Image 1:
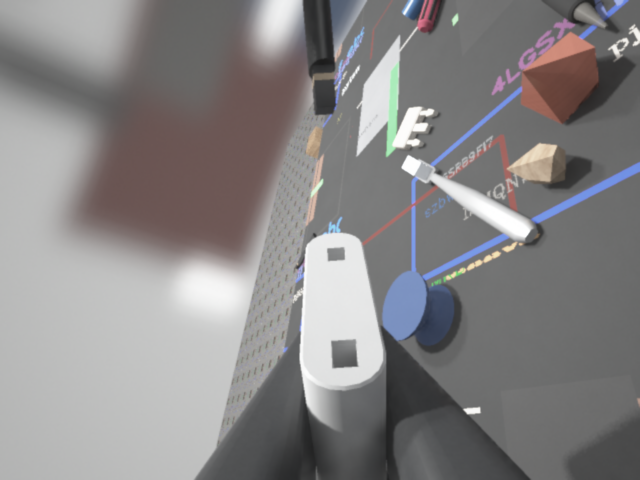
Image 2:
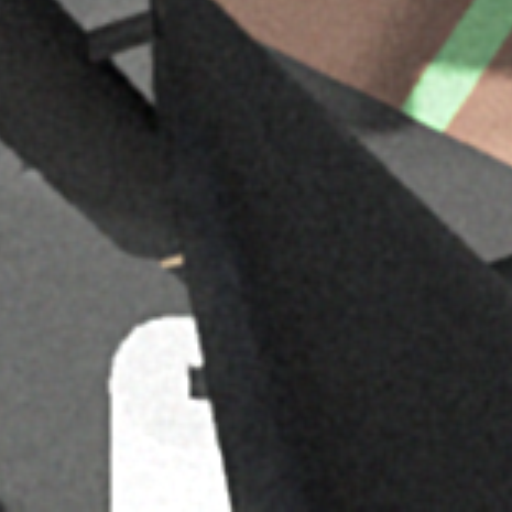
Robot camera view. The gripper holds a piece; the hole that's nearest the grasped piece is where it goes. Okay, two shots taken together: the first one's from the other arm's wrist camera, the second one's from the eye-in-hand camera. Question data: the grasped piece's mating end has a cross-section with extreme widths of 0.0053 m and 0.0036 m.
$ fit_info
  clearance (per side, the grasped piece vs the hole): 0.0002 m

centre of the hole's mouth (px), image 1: (336,253)
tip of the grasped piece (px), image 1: (325,111)
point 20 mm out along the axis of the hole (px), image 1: (329,165)
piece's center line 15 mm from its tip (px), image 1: (318,27)
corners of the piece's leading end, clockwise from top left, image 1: (316,107), (336,106), (333,114), (314,115)
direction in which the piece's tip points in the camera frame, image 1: [0.09, 0.99, 0.06]
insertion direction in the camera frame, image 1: [0.09, 0.88, 0.47]
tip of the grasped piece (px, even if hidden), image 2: (213,258)
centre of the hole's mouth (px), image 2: (216,379)
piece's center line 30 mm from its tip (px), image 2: (49,95)
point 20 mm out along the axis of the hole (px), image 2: (228,303)
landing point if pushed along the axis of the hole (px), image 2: (197,379)
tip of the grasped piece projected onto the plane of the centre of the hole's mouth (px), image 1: (335,249)
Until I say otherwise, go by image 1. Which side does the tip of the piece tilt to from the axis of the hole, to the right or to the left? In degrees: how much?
0°
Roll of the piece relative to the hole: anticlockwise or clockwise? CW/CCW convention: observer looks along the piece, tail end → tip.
anticlockwise
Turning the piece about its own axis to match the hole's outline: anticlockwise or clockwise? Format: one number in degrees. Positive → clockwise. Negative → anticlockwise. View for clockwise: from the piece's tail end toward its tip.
6
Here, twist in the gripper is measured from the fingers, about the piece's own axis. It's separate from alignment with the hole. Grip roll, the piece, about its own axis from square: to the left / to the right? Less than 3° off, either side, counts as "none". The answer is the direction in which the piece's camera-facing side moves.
none
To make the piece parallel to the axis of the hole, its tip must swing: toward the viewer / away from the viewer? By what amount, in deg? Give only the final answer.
away, 25°
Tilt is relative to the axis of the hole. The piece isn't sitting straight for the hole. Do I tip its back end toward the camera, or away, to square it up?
Toward
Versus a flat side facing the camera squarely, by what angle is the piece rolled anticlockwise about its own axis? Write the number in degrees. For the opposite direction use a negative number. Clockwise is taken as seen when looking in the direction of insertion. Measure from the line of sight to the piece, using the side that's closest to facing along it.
6
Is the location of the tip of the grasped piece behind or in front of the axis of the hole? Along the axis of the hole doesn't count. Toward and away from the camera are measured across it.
behind
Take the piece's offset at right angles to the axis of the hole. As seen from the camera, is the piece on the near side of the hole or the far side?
far
